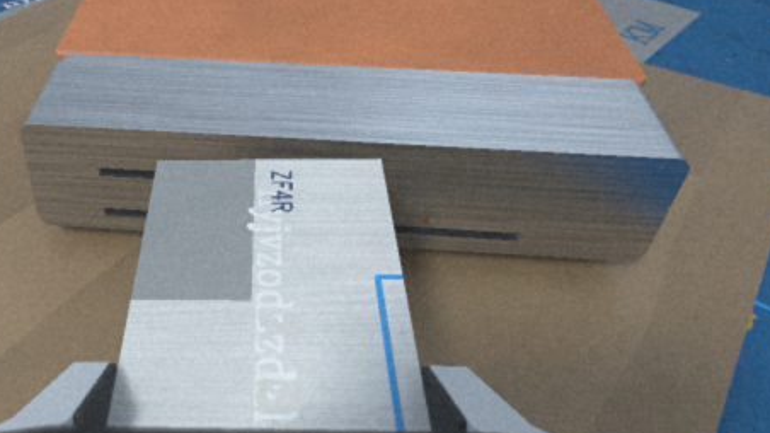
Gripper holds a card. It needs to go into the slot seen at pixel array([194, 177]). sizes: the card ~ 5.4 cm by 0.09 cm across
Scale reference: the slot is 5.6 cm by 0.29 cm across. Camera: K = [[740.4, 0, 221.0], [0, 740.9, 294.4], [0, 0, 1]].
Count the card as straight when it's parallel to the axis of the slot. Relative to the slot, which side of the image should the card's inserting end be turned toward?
Right
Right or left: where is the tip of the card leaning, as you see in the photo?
left
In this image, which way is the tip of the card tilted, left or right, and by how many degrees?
Left, 3 degrees
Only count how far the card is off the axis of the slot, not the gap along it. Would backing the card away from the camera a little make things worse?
No
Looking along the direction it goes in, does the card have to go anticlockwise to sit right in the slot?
No
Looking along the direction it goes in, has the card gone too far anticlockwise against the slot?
Yes
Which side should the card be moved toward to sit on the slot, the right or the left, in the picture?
left
